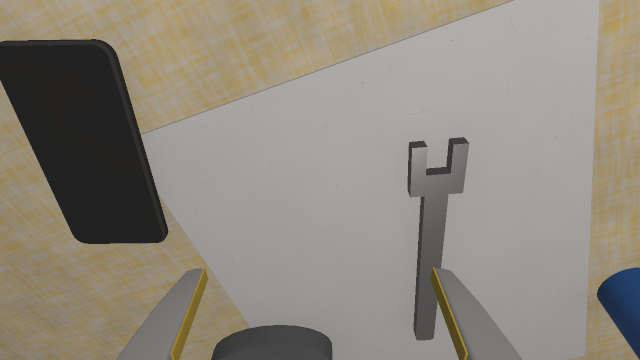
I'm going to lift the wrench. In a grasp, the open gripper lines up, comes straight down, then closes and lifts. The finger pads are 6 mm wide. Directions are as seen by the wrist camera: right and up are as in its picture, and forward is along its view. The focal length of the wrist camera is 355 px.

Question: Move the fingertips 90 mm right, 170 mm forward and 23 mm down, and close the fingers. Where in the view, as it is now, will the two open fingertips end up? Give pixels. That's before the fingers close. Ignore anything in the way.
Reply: [380, 246] and [475, 246]

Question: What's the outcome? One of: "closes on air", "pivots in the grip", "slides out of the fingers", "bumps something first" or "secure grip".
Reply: secure grip
